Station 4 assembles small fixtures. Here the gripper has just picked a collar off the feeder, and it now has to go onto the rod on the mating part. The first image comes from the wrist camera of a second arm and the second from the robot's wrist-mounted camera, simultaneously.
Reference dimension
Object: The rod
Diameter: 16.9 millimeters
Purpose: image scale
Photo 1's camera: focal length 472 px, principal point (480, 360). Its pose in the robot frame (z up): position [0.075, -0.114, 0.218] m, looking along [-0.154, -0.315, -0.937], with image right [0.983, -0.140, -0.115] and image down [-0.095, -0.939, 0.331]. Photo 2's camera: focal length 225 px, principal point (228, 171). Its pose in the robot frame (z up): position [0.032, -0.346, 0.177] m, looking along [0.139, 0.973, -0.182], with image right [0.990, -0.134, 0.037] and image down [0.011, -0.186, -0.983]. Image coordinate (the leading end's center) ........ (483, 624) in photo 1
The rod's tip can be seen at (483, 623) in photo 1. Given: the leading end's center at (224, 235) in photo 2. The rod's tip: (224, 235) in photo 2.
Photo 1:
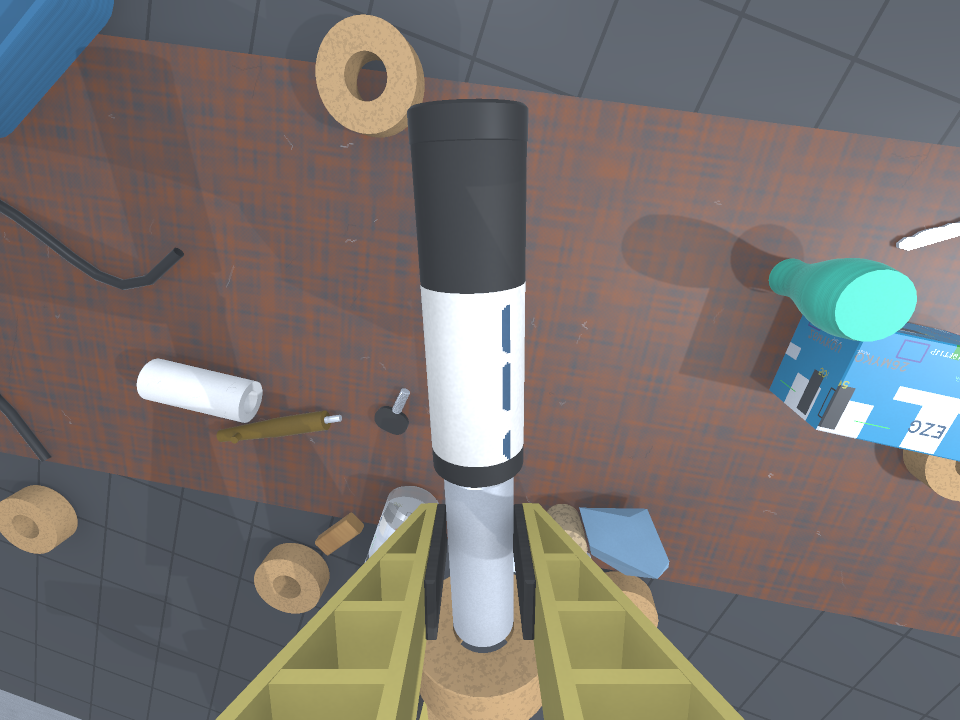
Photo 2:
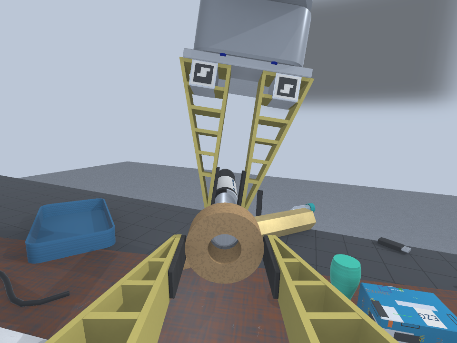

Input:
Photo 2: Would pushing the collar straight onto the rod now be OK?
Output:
Yes. It's lined up and straight, so push it straight on.
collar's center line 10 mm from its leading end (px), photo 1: (484, 648)
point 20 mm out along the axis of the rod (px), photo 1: (484, 672)
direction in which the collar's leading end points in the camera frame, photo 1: [-0.02, -0.93, -0.37]
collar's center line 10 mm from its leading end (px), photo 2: (224, 245)
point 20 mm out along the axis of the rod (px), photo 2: (224, 255)
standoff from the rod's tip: 0 mm
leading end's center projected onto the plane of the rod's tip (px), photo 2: (224, 235)
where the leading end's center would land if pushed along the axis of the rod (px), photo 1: (483, 623)
